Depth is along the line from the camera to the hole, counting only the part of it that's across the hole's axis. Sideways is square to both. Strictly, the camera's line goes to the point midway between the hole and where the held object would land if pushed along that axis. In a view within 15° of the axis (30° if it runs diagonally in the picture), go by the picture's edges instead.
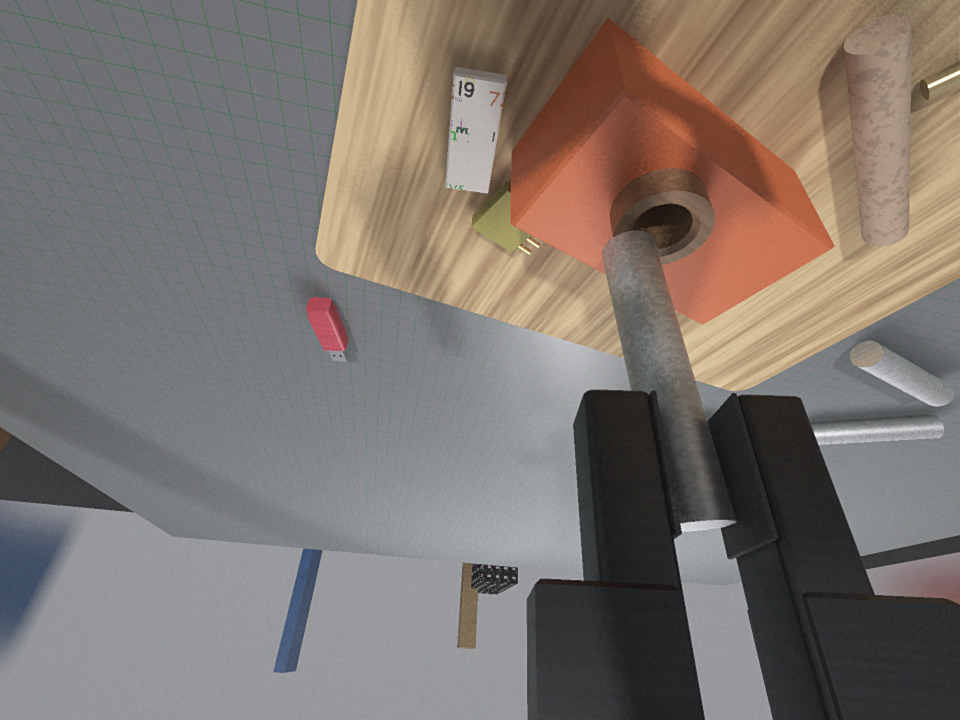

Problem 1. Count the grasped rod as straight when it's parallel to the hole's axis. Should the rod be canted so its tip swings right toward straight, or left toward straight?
Right
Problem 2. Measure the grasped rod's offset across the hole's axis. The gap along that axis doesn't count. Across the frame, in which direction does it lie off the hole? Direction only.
left
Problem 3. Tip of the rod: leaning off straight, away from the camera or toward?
Toward
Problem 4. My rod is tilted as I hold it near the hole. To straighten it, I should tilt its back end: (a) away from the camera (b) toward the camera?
b
